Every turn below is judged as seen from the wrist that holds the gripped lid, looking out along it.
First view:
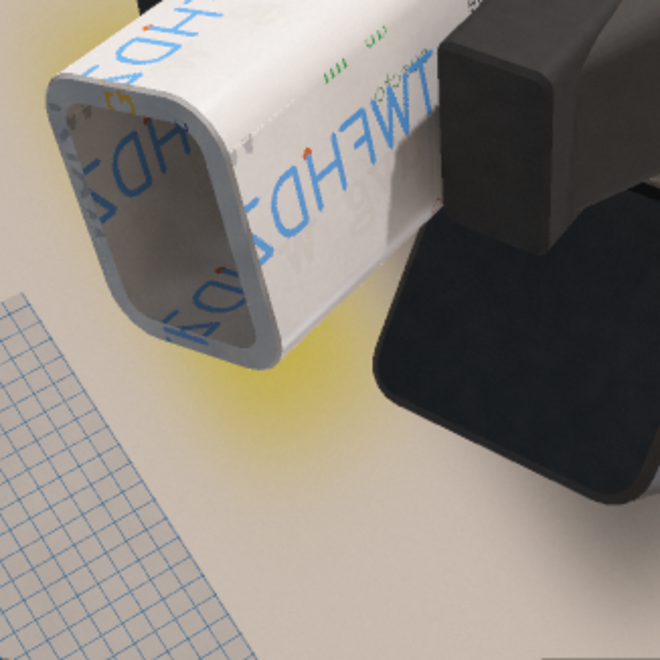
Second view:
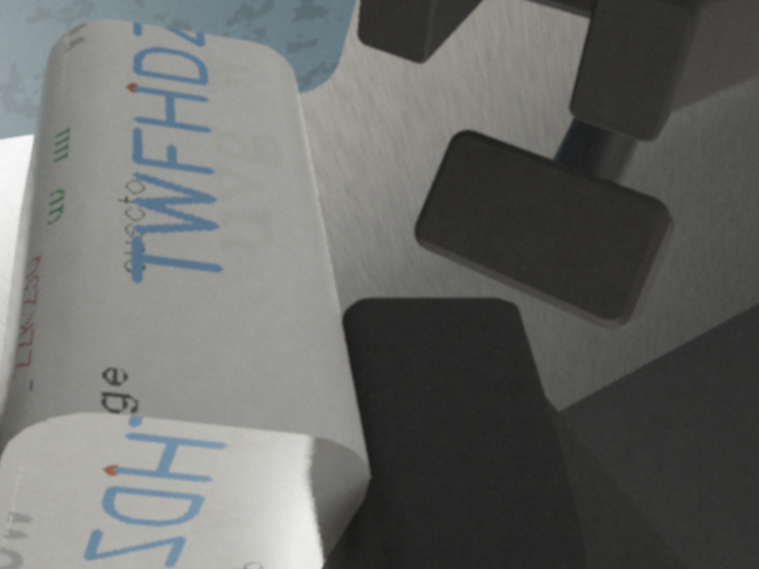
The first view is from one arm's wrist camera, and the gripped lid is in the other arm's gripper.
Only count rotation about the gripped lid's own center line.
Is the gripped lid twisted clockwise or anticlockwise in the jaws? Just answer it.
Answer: clockwise
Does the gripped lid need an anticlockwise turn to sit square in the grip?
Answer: yes
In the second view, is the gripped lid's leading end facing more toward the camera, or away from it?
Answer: away
